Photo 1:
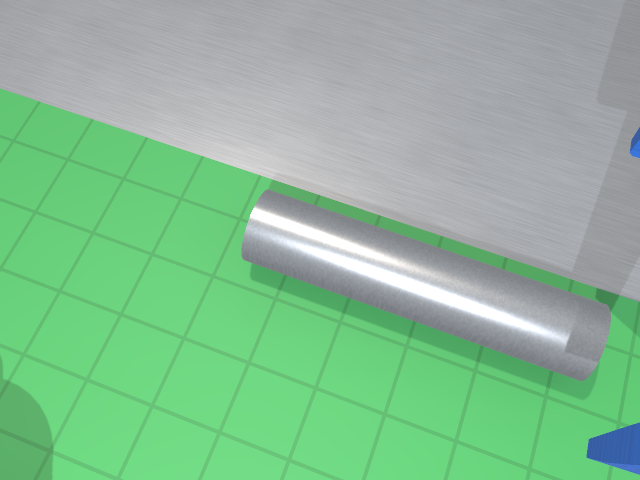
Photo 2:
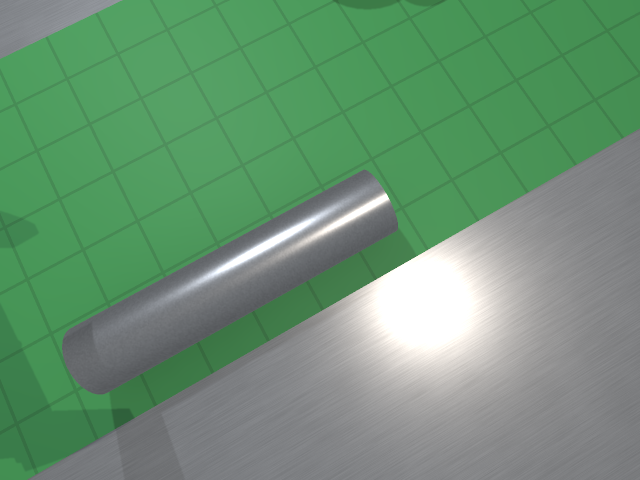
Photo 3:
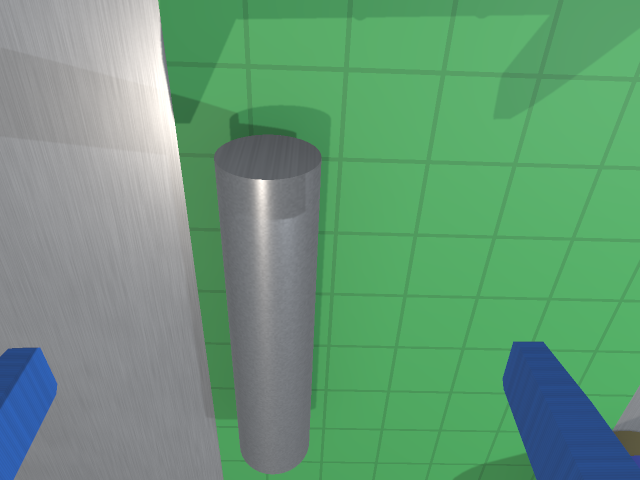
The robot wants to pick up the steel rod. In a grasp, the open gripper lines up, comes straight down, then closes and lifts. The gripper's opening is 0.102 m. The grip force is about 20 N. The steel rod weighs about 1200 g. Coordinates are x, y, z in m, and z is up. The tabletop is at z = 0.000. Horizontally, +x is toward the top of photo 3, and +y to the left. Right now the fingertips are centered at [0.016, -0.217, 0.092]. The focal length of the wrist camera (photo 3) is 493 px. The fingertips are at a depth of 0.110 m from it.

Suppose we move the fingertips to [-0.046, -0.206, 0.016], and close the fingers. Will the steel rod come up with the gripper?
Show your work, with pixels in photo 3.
Open fingertips: [149, 326] and [391, 323]
Their height above the table: 0.016 m
Way in: clear.
The fingers overlap it by 0.019 m from their tips.
Width at the pads: 0.035 m
Once gripped, the pads press on it head-on.
Weight: about 1200 g
Center of mass: [272, 329], 0.001 m horizontally from the middle of where it's gripped
The pads can hold that.
Answer: Yes
